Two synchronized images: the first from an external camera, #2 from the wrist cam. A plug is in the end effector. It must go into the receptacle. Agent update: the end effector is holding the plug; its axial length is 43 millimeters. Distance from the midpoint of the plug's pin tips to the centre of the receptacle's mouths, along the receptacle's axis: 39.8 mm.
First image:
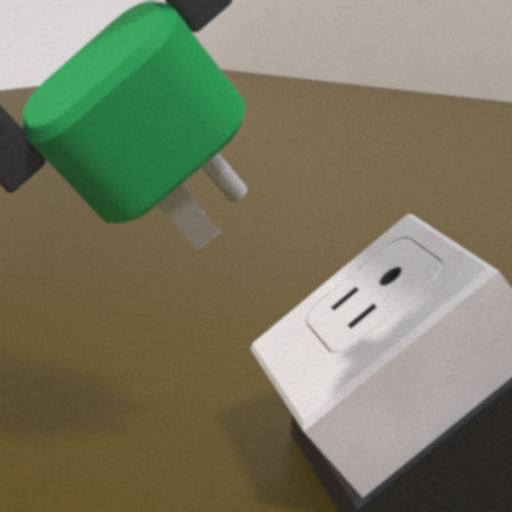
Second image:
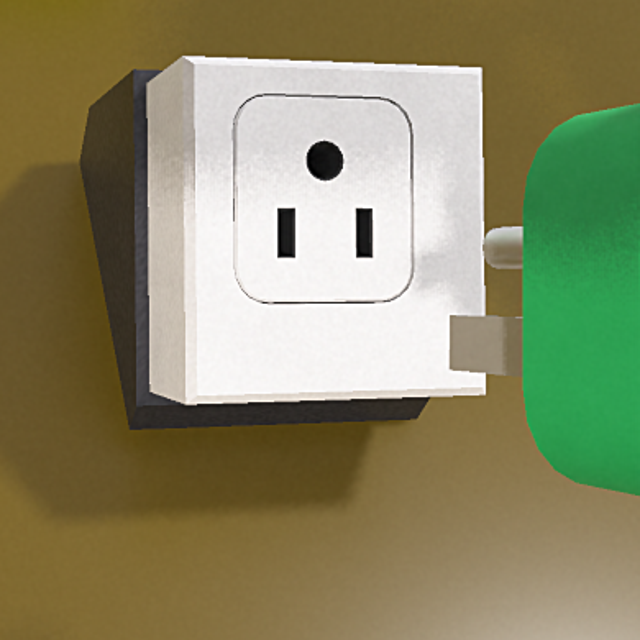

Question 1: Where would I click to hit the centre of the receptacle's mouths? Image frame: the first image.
[370, 292]

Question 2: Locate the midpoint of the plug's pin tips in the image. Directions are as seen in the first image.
[218, 213]

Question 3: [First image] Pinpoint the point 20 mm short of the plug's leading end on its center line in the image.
[162, 148]

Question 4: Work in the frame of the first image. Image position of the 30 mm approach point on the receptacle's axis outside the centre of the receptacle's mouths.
[293, 197]

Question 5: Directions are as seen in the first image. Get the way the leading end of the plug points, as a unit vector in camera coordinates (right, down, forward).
[0.59, 0.62, 0.52]

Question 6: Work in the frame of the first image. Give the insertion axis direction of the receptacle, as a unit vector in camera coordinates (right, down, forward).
[0.63, 0.69, 0.36]

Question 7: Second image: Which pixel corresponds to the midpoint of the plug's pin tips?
[495, 298]

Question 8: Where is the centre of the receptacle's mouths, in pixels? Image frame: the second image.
[325, 199]

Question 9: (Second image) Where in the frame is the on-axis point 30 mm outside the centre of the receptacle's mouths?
[421, 179]

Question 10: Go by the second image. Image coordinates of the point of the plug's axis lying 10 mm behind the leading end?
[560, 298]

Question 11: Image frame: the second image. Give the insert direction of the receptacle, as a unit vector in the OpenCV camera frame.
[-0.22, 0.01, 0.98]

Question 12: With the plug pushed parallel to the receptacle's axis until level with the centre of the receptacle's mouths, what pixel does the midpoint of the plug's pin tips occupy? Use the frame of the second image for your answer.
[351, 297]

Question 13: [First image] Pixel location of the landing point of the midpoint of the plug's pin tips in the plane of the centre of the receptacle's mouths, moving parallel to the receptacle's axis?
[325, 340]

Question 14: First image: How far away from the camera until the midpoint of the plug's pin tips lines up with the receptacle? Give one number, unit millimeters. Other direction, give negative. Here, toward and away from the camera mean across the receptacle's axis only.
+4.7

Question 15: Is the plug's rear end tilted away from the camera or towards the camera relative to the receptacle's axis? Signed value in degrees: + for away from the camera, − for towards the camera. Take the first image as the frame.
-10.4

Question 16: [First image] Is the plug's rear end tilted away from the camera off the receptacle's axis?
No

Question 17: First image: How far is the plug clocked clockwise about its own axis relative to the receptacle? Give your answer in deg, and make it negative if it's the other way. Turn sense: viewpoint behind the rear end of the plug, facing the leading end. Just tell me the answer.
+0.8

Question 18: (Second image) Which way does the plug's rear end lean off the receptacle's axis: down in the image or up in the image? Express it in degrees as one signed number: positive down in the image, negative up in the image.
+1.1

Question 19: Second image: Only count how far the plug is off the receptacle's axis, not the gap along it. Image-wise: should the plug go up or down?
Up

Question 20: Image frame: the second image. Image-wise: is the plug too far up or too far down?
Too far down
